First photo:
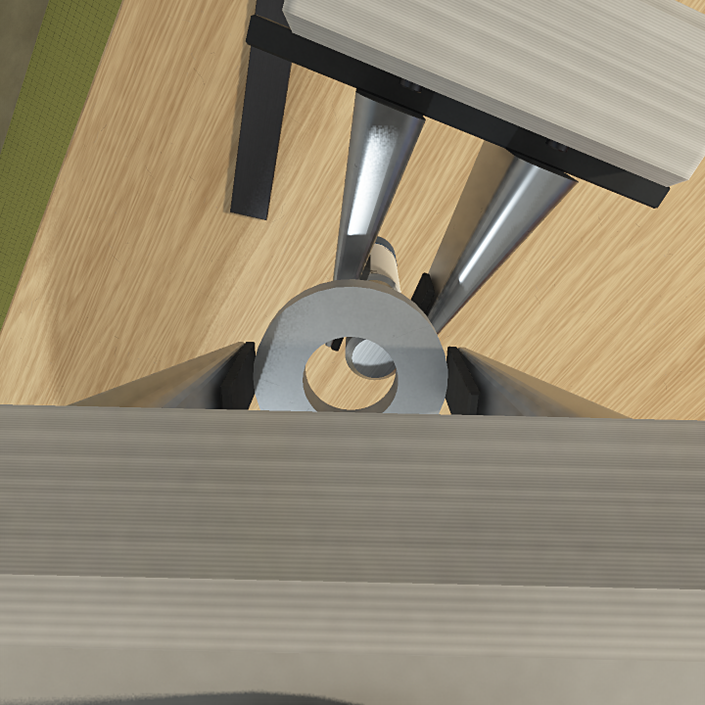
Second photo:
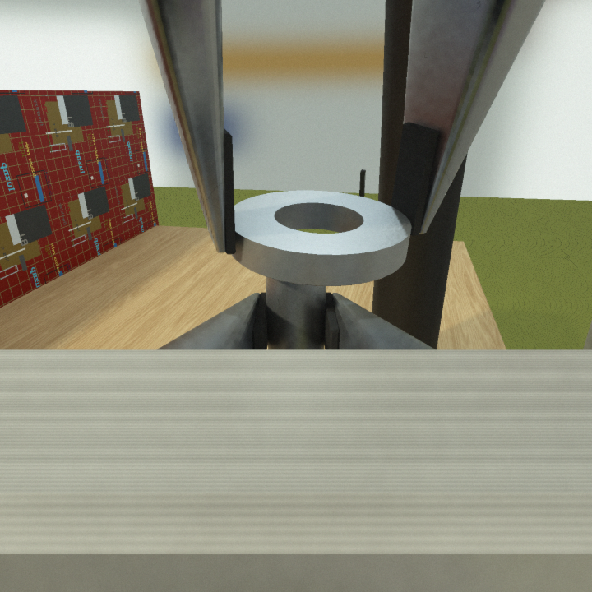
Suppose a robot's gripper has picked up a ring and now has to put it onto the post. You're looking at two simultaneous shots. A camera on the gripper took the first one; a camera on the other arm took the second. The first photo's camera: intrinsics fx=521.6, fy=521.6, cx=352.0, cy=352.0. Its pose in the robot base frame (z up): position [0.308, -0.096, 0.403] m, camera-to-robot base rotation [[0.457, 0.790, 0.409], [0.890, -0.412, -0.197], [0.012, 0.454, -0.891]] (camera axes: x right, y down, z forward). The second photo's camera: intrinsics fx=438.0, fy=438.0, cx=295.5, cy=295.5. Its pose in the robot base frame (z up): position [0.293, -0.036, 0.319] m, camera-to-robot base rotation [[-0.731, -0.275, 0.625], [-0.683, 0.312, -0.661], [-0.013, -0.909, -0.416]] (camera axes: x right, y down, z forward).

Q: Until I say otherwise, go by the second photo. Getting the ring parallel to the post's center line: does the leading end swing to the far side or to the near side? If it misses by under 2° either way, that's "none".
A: near side

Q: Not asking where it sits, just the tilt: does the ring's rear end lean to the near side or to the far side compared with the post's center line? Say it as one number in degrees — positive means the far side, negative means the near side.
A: -9

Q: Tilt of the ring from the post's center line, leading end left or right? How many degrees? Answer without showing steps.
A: left, 3°

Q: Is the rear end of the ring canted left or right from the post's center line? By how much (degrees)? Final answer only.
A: right, 3°

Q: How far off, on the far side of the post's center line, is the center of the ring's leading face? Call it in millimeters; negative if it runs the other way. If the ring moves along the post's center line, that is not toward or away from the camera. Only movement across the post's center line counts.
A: +3.5

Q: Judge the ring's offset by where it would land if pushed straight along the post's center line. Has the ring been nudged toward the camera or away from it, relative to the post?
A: Away from it
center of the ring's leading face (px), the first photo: [350, 369]
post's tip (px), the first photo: [375, 358]
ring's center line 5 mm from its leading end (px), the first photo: [350, 376]
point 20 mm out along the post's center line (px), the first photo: [377, 400]
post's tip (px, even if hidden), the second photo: [295, 261]
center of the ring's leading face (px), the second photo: [316, 244]
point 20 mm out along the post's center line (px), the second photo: [295, 187]
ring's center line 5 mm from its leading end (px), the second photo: [318, 227]
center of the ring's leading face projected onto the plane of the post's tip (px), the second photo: [316, 258]
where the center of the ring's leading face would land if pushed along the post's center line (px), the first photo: [351, 361]
